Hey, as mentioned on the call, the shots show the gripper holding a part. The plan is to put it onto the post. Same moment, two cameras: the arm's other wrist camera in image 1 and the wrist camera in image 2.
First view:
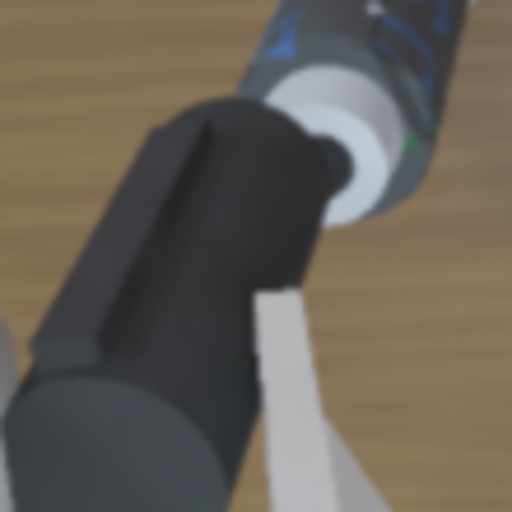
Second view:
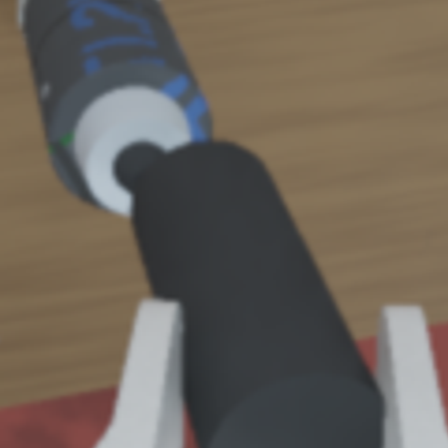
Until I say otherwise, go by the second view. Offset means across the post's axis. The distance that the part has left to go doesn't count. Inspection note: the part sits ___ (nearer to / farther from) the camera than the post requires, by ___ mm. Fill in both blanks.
Farther from, 3.7 mm
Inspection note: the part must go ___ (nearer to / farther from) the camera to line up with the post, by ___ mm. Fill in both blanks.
Nearer to, 3.7 mm
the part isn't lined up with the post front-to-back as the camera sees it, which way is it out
back, away from the camera
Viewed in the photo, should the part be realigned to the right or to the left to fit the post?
Left
